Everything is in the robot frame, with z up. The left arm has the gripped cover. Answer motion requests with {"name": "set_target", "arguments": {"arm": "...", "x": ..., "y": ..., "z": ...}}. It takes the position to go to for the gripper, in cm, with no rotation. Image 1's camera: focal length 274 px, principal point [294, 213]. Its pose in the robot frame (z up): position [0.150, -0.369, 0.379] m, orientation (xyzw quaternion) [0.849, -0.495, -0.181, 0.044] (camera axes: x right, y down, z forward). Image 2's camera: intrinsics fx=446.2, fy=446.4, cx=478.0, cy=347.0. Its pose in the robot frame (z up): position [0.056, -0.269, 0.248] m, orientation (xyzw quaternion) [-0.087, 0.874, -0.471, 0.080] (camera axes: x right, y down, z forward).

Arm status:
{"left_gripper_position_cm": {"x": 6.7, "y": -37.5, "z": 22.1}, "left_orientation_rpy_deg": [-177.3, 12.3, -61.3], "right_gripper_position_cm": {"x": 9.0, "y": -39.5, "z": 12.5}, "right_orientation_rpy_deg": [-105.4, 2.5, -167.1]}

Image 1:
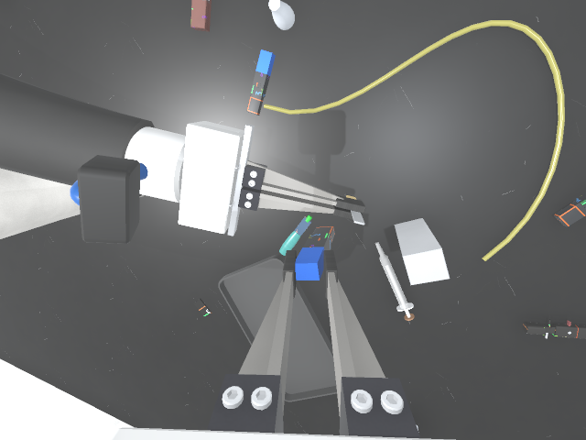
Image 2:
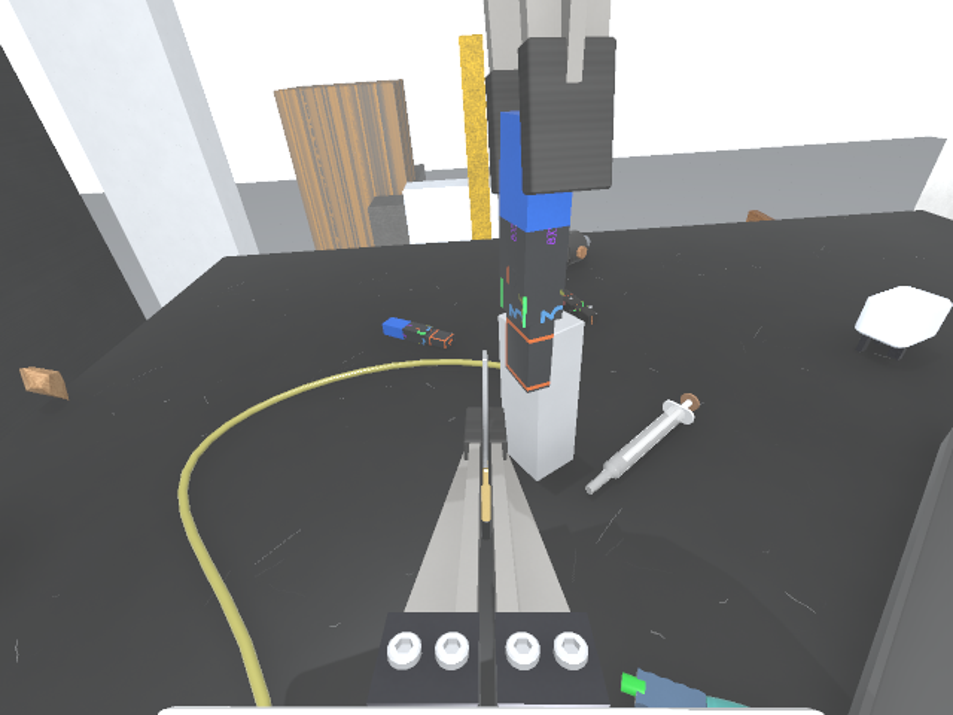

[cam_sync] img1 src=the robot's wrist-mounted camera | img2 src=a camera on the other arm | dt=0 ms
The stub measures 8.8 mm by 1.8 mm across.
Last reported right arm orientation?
[-105.4, 2.5, -167.1]
